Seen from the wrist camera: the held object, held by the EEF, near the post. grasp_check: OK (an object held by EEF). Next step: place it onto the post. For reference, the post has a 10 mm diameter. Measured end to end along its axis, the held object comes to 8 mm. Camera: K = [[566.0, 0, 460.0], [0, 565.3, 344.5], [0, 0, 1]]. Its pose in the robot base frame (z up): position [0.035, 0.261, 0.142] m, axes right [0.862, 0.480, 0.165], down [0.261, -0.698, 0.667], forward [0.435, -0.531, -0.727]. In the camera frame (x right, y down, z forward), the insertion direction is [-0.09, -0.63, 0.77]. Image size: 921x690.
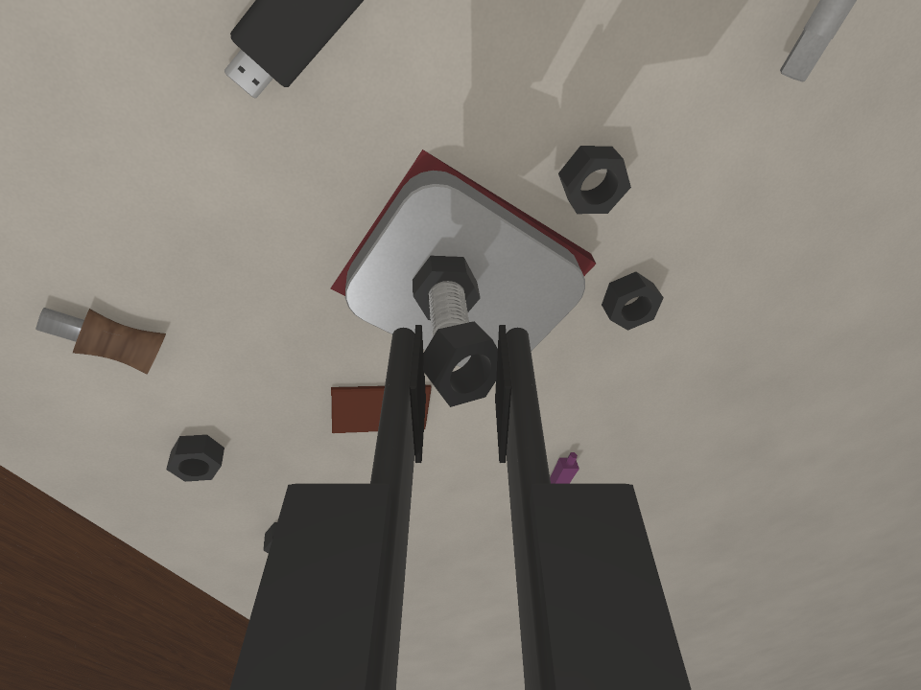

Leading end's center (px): (453, 353)
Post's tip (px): (451, 337)
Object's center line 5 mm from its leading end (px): (463, 365)
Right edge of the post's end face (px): (470, 335)
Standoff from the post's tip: 10 mm
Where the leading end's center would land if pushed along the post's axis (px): (450, 327)
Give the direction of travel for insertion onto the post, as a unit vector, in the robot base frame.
[0.10, -0.01, -1.00]
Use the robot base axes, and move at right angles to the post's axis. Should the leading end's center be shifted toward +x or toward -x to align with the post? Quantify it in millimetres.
+x, 2 mm
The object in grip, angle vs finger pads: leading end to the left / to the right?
Left
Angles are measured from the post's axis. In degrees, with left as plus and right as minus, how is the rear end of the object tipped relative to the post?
-23°
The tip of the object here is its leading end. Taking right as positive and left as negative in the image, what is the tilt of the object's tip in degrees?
-23°
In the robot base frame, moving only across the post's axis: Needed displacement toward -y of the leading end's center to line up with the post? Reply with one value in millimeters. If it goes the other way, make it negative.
2
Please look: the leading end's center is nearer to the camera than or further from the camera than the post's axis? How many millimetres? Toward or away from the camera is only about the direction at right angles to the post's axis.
Nearer, 3 mm
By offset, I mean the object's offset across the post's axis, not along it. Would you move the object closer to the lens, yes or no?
No
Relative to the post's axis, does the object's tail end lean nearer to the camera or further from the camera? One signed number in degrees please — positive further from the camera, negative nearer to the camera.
-1
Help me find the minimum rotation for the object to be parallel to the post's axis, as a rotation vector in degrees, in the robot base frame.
[14, -19, 2]
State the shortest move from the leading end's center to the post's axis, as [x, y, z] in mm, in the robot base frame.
[1.7, -2.5, 0.2]
